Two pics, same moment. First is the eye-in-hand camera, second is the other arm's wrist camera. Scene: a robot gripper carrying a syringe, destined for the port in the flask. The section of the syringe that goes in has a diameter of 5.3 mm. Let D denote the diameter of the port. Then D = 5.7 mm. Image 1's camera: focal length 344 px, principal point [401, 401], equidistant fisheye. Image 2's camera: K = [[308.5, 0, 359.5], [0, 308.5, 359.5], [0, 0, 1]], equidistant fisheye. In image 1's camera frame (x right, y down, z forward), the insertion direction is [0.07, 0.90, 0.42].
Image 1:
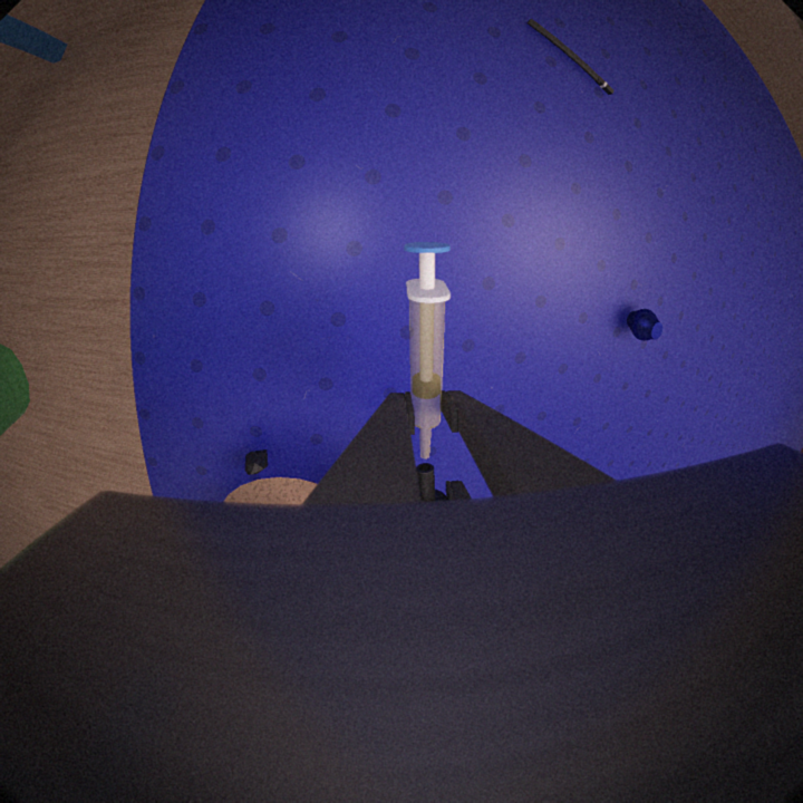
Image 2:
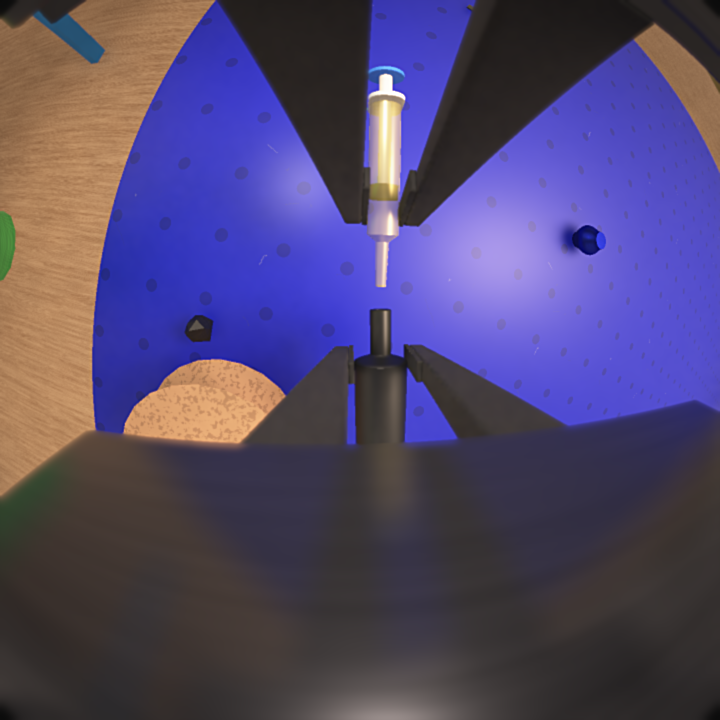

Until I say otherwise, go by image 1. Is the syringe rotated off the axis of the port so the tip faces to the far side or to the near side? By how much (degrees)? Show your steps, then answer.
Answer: Tip at [424, 455]
50 mm back along its center line: [426, 360]
If it were straight, that would be at [419, 352]
The difference has a component of 6.4 px to the near side
At about 0.78 px/mm, that's 6.4 / 0.78 = 8.2 mm
Its rear end leans asin(8.2 / 50) = 9° that way, so its tip points to the far side
Answer: far side, 9°
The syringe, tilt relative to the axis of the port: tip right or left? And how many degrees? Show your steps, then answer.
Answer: Tip at [424, 455]
50 mm back along its center line: [426, 360]
If it were straight, that would be at [419, 352]
The difference has a component of 6.0 px right
At about 2.54 px/mm, that's 6.0 / 2.54 = 2.4 mm
Its rear end leans asin(2.4 / 50) = 3° that way, so its tip points left
Answer: left, 3°
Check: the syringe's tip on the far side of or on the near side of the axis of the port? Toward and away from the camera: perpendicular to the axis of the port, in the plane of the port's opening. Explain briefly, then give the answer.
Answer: Image 1: tip at [424, 455], port at [425, 467]
Image 2: tip at [380, 286], port at [380, 309]
Let g be the gap along the axis, d the offset away from image 1's camera, and s the offset to the right in image 1
s ≈ 0.2 mm
In image 1 it looks 5.7 mm out along the axis: 0.81 g + 0.59 d = 5.7
In image 2 it looks 9.6 mm out along the axis: 1.0 g + 0.08 d = 9.6
Solving: g = 9.9 mm, d = -4.0 mm
Answer: near side
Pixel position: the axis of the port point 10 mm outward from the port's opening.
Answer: [424, 450]
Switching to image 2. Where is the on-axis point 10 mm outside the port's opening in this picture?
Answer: [380, 285]
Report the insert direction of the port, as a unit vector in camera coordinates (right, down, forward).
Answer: [0.02, 0.97, 0.24]
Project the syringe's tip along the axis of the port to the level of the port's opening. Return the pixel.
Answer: [380, 309]
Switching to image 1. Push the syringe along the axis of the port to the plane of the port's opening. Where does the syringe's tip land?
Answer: [425, 472]
